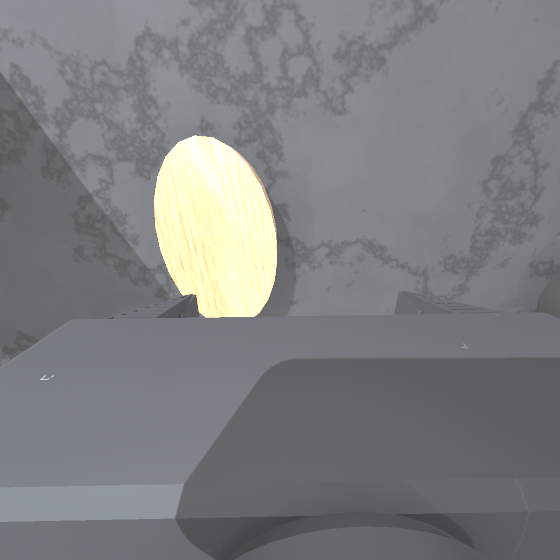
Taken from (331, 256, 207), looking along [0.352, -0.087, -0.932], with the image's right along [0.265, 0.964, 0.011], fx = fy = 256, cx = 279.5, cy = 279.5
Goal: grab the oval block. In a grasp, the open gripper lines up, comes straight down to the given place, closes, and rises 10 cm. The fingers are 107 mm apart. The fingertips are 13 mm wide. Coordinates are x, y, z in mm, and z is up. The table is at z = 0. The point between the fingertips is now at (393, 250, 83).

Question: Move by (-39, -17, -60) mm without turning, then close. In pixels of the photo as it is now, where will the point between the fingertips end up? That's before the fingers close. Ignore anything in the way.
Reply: (254, 224)

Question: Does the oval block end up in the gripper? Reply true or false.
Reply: false

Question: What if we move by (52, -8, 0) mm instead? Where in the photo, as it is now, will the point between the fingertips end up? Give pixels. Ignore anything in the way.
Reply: (305, 380)

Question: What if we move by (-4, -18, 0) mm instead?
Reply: (263, 305)

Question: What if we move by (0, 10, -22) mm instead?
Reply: (310, 283)

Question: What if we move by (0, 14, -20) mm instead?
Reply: (317, 283)

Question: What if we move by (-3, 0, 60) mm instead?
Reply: (308, 379)

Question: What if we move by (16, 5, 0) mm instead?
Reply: (312, 326)

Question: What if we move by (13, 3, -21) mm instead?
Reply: (304, 304)
